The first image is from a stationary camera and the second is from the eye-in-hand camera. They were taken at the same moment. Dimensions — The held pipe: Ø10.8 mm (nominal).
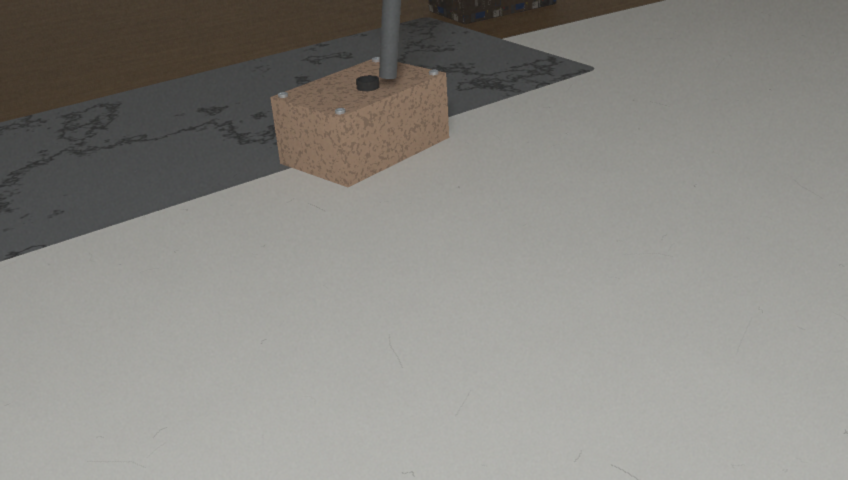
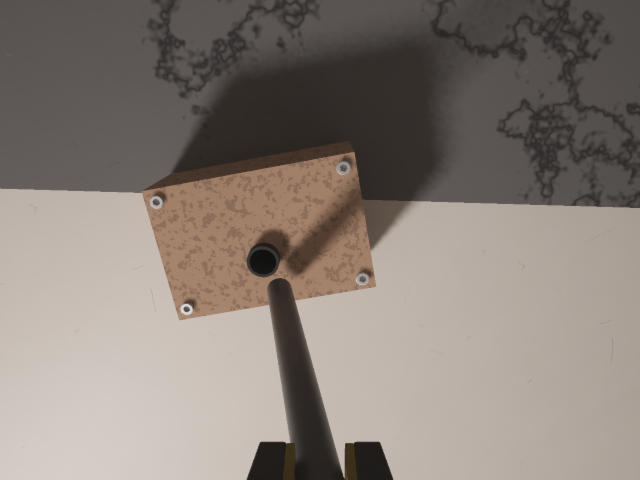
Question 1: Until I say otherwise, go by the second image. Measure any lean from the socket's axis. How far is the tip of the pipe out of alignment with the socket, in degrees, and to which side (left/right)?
9 degrees, left
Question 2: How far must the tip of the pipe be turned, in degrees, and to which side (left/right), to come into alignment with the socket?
9 degrees, right
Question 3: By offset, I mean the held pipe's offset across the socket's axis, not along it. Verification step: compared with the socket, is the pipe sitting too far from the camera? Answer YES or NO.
YES
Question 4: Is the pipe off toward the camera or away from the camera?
away from the camera
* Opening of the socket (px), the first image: (367, 78)
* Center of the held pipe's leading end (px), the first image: (387, 76)
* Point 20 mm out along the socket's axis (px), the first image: (364, 46)
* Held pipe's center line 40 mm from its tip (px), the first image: (391, 9)
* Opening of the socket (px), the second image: (262, 262)
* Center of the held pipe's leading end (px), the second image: (279, 289)
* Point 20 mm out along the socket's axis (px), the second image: (257, 278)
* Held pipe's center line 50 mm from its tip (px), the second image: (291, 345)
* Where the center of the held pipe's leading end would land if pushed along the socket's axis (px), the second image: (279, 287)
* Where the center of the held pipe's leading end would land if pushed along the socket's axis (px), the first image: (388, 80)
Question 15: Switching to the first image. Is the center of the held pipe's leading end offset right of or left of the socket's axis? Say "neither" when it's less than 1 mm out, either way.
Right
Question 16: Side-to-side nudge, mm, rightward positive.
-12 mm
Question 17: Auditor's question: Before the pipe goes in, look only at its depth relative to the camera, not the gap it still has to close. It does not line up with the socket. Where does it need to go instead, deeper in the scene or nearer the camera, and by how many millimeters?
Deeper in the scene, 6 mm
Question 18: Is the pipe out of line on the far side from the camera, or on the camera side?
On the camera side, 6 mm.
